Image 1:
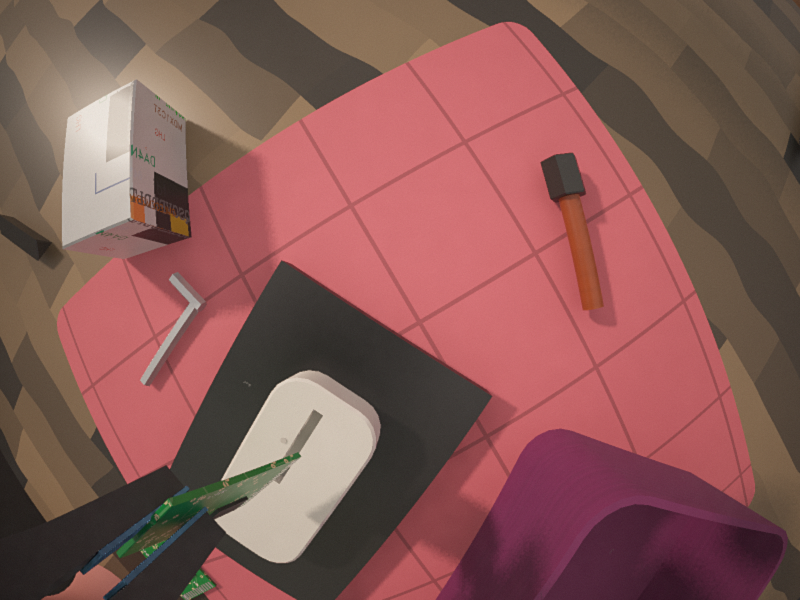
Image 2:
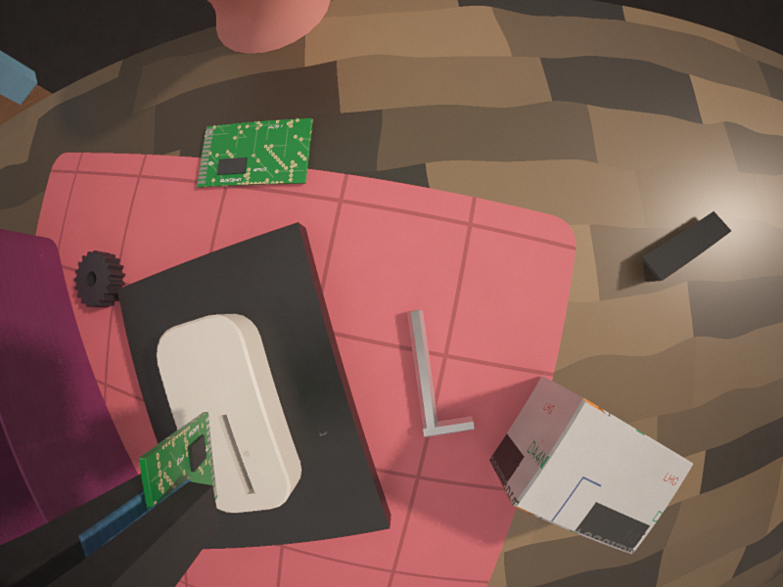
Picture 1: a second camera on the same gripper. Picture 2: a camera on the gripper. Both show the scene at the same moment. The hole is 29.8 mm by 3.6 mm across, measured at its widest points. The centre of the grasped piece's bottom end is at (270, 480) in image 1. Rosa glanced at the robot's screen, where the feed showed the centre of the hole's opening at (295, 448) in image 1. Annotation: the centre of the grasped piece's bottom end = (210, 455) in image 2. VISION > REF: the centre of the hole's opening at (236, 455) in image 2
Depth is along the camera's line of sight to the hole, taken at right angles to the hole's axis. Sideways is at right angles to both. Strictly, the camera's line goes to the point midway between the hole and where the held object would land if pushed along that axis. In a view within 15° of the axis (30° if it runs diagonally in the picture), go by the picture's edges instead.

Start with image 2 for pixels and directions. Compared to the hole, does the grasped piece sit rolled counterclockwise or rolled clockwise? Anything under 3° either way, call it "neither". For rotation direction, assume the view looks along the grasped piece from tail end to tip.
clockwise
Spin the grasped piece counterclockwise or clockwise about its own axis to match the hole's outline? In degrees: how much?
14° counterclockwise
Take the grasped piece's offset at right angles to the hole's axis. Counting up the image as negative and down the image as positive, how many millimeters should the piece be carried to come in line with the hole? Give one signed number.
+5.2 mm
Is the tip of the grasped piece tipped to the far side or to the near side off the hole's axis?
far side
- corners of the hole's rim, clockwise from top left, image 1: (313, 408), (323, 415), (279, 484), (270, 478)
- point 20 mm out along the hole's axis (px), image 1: (274, 472)
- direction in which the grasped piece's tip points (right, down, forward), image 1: [0.26, 0.14, 0.95]
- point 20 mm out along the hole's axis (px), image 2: (209, 478)
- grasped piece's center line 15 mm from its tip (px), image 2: (197, 471)
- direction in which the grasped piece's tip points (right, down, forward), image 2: [-0.19, 0.10, 0.98]
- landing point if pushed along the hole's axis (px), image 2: (231, 440)
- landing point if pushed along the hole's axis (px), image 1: (286, 461)
